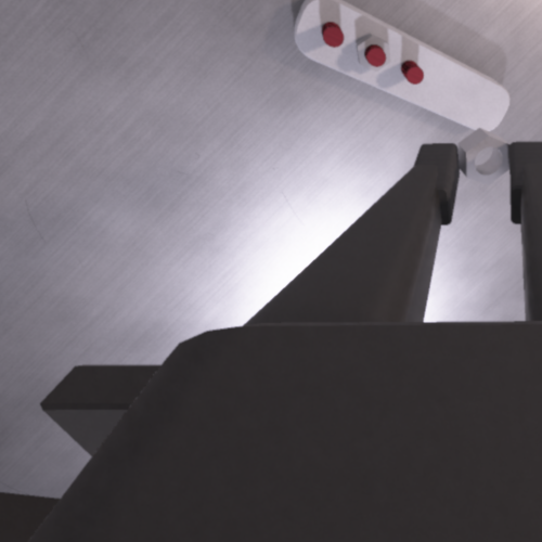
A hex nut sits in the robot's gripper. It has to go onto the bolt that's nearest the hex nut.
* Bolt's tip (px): (415, 75)
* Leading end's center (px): (479, 151)
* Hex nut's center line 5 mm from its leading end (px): (486, 158)
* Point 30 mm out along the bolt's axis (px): (433, 97)
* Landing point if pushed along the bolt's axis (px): (416, 77)
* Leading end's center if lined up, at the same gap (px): (477, 150)
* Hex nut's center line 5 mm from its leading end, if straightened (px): (485, 159)
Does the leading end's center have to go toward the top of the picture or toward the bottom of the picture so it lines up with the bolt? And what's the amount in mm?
1 mm up
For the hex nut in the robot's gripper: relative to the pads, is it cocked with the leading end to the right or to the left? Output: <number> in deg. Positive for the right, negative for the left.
-25
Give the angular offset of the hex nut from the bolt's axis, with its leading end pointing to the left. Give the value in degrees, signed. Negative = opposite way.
2
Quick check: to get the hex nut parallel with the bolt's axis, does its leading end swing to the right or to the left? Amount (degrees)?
2° right
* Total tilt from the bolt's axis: 3°
